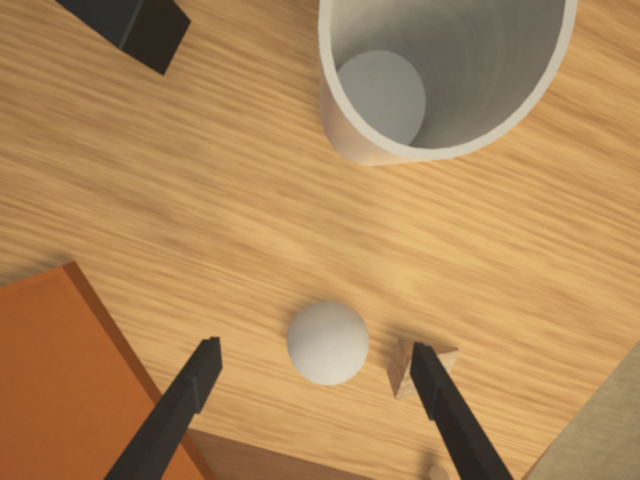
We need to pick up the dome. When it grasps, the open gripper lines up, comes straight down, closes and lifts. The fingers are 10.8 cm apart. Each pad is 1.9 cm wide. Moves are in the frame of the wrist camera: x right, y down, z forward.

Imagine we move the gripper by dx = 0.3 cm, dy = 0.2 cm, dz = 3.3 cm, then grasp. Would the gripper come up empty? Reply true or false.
true
